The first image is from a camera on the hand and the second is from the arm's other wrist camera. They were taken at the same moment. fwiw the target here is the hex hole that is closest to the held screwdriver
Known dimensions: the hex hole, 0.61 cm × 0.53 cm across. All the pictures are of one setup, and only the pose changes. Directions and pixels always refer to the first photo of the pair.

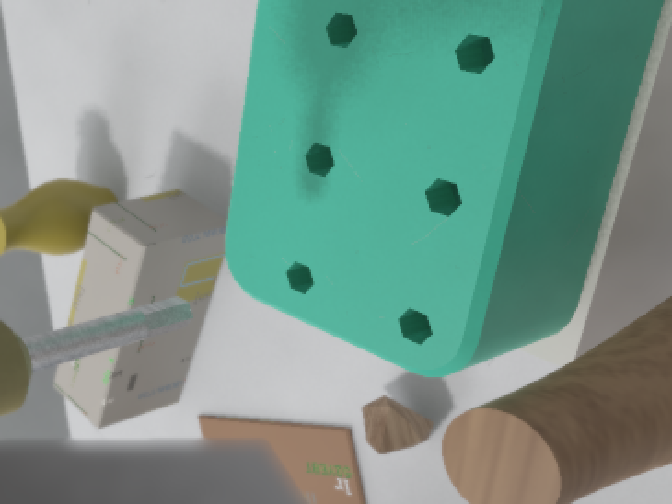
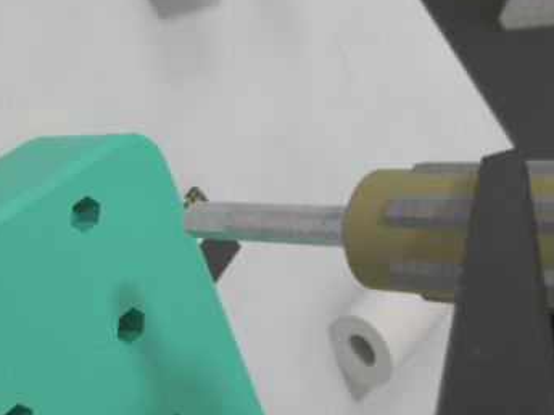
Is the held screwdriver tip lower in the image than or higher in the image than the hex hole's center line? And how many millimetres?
0 mm
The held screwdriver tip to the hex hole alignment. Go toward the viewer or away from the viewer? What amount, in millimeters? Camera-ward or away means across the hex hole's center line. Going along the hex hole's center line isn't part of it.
0 mm
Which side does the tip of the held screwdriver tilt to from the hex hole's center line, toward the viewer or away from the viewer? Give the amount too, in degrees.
0°
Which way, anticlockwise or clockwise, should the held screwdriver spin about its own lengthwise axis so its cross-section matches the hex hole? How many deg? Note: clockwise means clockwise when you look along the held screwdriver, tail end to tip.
0°
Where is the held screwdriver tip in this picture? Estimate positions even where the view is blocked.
(182, 311)
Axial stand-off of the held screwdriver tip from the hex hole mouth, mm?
28 mm

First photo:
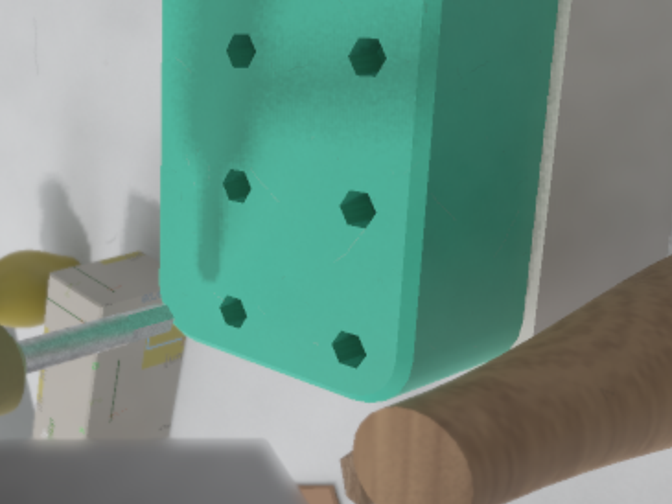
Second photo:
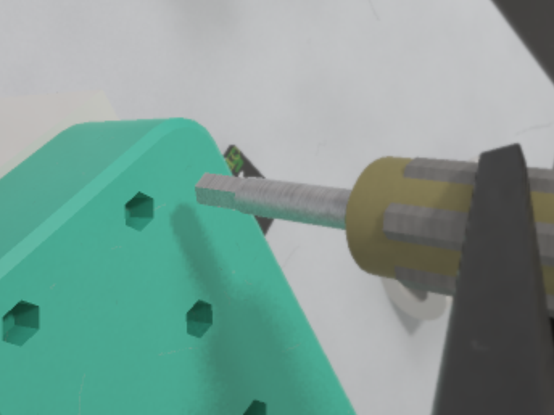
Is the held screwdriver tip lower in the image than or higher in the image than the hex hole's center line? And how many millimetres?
higher, 2 mm
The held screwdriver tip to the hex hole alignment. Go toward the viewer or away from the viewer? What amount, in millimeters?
toward, 5 mm
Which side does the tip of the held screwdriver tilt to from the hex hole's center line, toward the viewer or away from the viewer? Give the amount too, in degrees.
away, 5°
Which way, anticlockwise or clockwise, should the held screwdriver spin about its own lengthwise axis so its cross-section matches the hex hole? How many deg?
clockwise, 12°
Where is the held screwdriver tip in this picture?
(163, 317)
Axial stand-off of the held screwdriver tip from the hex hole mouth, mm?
10 mm

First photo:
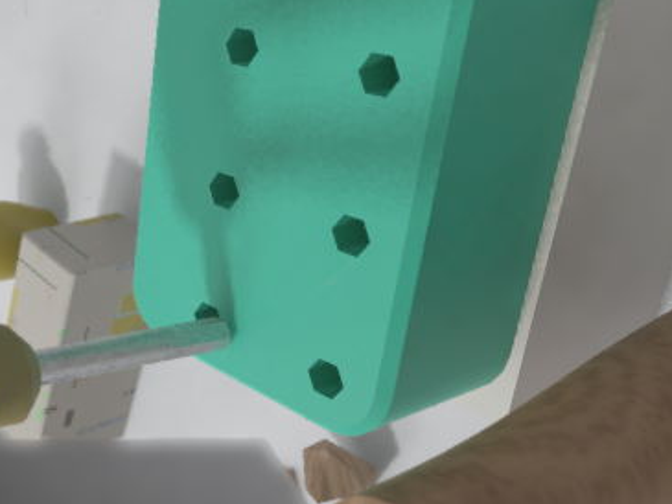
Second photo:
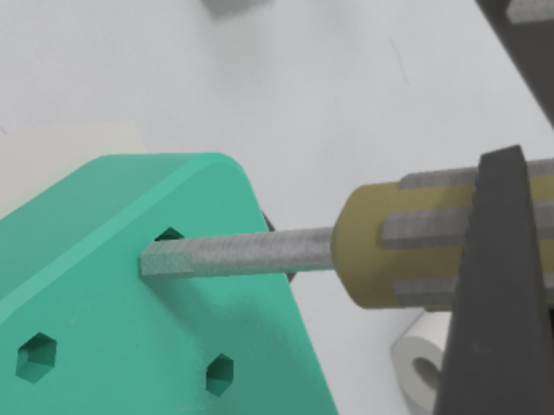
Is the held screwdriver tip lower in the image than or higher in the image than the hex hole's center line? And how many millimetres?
lower, 2 mm
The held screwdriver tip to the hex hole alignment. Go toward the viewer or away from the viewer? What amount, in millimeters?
away, 3 mm
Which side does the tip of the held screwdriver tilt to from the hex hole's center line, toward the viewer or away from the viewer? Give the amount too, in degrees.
toward, 8°
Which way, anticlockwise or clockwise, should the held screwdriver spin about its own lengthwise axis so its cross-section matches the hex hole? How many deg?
clockwise, 8°
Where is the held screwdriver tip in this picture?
(222, 332)
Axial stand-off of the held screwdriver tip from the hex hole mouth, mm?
1 mm

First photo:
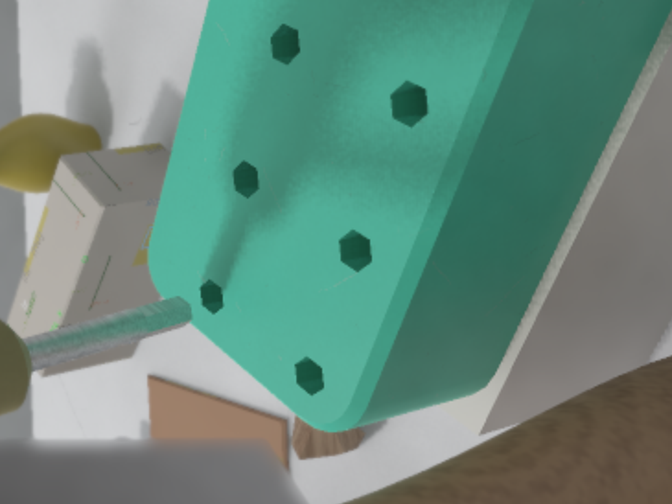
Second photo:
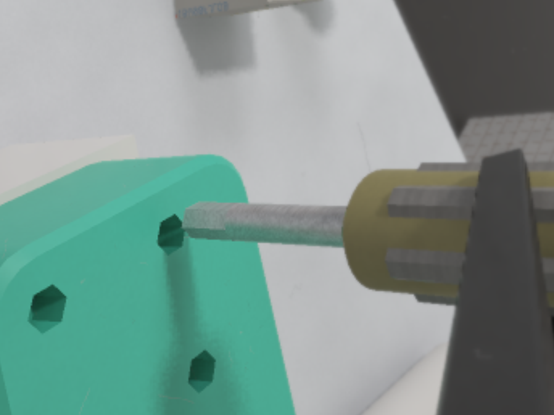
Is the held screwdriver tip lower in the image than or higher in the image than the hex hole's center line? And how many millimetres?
lower, 1 mm
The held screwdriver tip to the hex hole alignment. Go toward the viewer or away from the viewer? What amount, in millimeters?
toward, 2 mm
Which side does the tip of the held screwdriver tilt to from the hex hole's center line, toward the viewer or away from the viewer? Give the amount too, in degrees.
away, 4°
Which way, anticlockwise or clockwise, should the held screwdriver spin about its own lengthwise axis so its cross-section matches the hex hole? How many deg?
0°
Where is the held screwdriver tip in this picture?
(182, 310)
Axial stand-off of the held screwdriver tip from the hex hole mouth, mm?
5 mm

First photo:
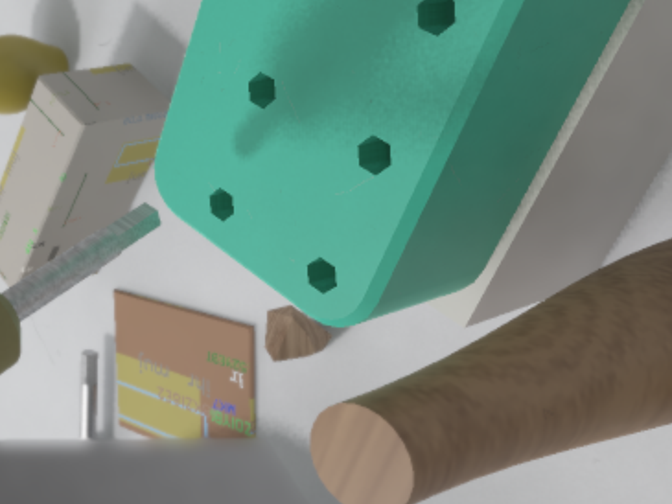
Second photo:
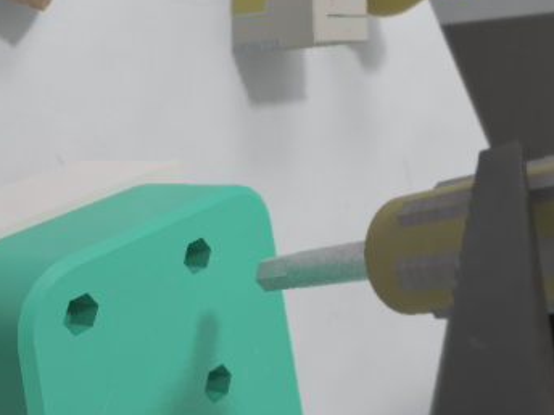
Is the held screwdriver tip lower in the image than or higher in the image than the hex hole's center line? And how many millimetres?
higher, 1 mm
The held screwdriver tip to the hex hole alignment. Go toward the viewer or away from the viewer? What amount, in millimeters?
away, 2 mm
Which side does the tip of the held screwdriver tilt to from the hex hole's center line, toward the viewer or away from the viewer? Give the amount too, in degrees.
0°
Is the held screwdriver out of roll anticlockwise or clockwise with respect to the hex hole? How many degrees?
clockwise, 4°
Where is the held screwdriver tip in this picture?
(150, 215)
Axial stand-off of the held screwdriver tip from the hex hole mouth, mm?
18 mm
